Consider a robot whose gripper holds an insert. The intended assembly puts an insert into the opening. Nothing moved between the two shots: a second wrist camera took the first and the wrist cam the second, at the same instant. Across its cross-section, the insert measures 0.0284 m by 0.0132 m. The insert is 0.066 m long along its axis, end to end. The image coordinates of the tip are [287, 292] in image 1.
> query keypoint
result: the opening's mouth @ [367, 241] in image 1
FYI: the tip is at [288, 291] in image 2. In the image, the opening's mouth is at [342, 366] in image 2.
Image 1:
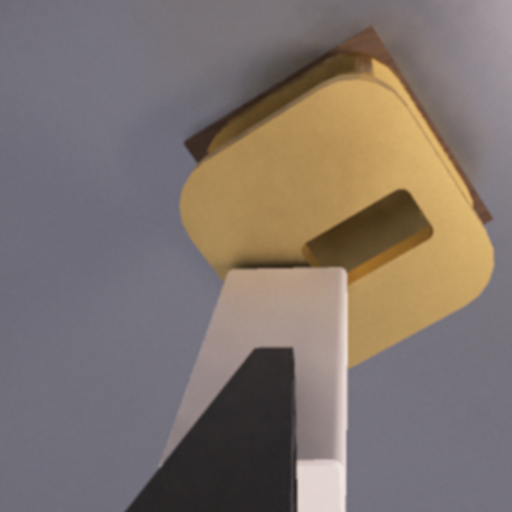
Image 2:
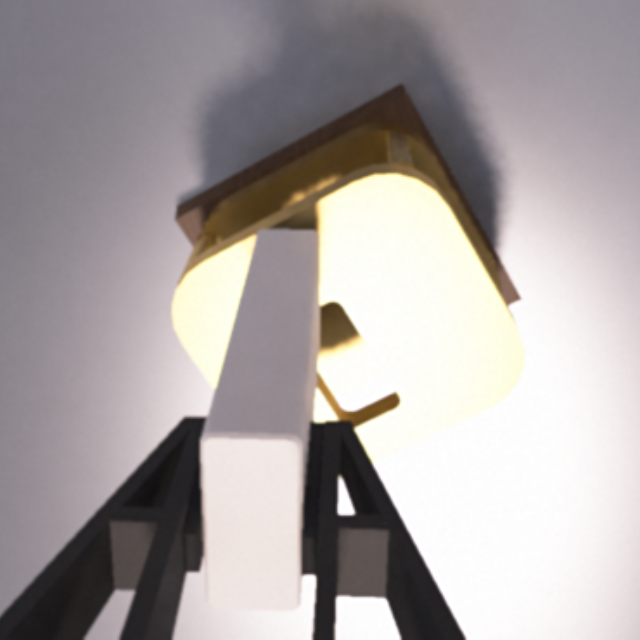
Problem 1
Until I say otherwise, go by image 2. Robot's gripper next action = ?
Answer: Twist the insert 31° counterclockwise, as seen from its tail end. Shift the insert 12.6 mm right and 18.6 mm away from the camera. Then slide it straight in.
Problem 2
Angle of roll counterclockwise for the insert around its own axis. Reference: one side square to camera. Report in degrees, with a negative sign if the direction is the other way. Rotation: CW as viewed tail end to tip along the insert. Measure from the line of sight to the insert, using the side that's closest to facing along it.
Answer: 8
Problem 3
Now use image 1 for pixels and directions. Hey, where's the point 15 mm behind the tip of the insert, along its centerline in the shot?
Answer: [282, 324]
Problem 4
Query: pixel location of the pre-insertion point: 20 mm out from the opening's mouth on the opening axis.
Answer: [369, 279]
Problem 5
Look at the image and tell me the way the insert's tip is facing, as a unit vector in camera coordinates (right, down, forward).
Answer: [0.03, -0.28, 0.96]
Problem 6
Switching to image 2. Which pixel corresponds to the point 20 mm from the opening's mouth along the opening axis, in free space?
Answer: [340, 423]
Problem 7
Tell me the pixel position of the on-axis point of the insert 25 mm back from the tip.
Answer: [278, 357]
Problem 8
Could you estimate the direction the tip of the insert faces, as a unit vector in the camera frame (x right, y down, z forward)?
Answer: [0.03, -0.28, 0.96]
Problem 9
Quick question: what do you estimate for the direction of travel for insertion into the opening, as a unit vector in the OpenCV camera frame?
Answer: [0.03, -0.28, 0.96]
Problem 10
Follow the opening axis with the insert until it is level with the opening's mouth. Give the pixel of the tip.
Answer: [289, 284]
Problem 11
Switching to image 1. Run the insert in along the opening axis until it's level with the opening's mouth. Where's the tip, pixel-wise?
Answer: [289, 285]
